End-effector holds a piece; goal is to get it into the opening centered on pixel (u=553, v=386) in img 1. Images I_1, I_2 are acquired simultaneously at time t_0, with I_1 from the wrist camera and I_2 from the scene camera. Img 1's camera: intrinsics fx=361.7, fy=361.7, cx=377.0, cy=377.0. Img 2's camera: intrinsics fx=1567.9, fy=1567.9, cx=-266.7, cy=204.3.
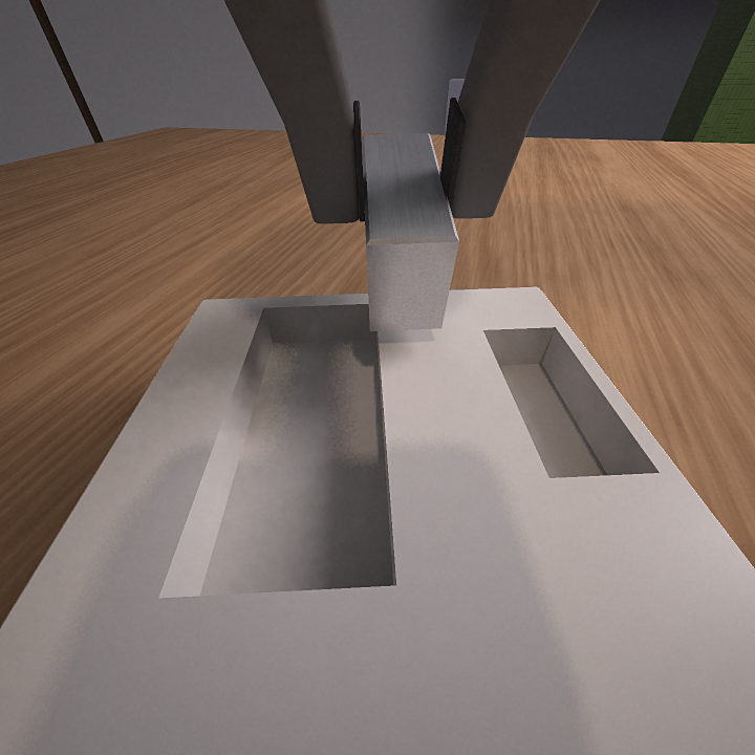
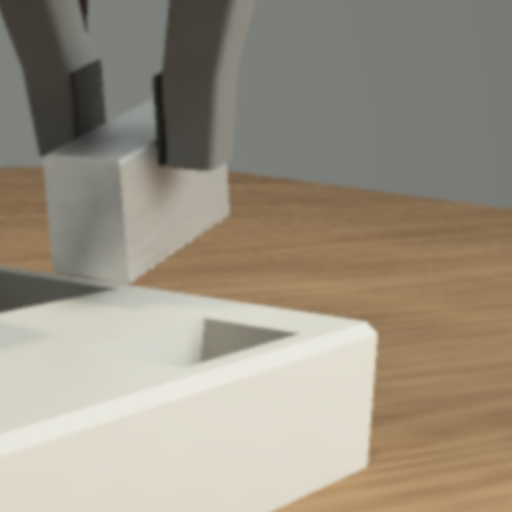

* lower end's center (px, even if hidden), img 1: (398, 272)
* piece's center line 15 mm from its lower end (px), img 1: (401, 217)
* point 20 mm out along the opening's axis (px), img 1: (591, 297)
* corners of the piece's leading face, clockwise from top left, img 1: (367, 228), (419, 226), (437, 328), (372, 331)
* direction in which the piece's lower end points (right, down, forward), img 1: [0.01, 0.55, 0.83]
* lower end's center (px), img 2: (143, 245)
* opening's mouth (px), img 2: (195, 340)
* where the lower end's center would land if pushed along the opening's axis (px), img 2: (141, 294)
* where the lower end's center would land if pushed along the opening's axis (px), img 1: (398, 305)

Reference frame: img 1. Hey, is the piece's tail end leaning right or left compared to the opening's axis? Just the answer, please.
right

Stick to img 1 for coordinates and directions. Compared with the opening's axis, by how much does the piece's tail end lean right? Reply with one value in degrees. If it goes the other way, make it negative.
4

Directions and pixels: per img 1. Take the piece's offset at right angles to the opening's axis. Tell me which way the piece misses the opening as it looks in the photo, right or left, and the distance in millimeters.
Left, 37.1 millimeters

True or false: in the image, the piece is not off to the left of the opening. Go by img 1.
False

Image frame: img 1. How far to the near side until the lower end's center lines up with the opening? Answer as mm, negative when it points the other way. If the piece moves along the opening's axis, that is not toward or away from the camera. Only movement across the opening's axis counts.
22.5

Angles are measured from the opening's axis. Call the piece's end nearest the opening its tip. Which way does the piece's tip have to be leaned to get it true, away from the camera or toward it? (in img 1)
Toward

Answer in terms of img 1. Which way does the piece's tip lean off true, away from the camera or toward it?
Away

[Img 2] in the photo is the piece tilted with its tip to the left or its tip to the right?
right

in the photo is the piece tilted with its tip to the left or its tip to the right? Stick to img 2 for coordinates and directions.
right
